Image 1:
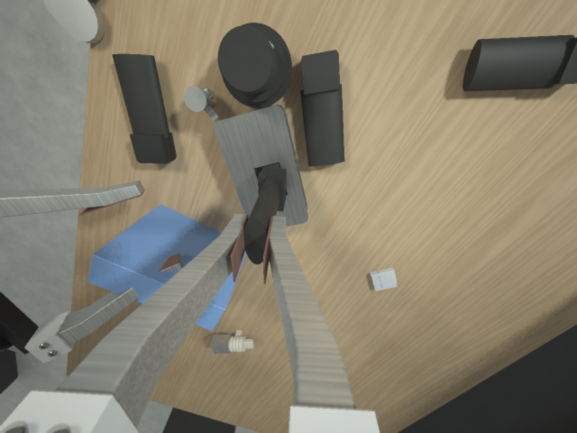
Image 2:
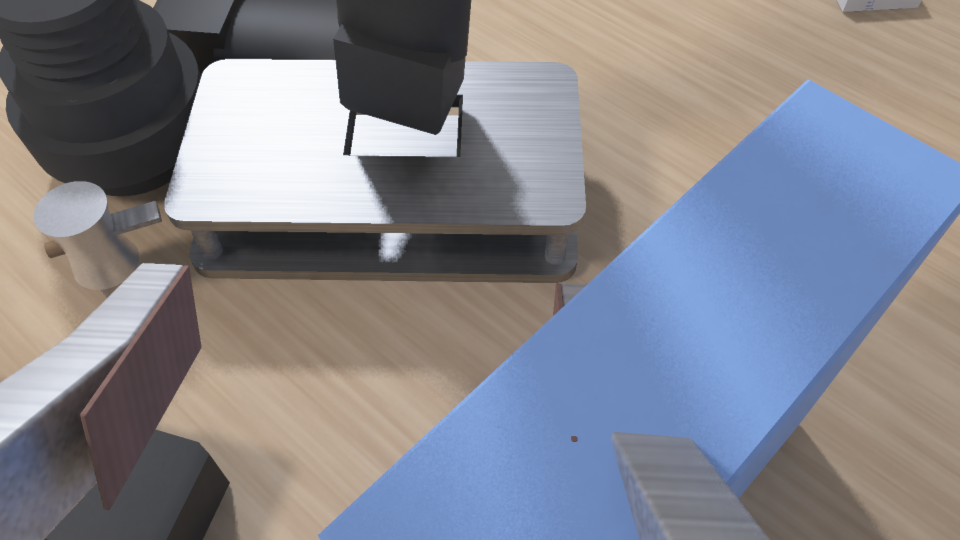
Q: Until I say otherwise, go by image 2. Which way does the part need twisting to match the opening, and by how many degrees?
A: Counterclockwise, 16°

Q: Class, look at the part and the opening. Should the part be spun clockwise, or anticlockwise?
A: anticlockwise

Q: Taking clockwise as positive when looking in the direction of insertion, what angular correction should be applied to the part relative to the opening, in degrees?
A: -16°

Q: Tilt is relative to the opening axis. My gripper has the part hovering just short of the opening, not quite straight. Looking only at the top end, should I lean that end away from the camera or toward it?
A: Away from the camera.

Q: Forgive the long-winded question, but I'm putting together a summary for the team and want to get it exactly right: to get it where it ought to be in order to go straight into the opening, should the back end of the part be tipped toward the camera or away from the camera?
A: Away

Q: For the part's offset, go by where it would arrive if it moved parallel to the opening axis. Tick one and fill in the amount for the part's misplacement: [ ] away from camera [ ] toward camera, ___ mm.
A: Away from camera, 3.9 mm

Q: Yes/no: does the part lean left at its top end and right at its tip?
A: no
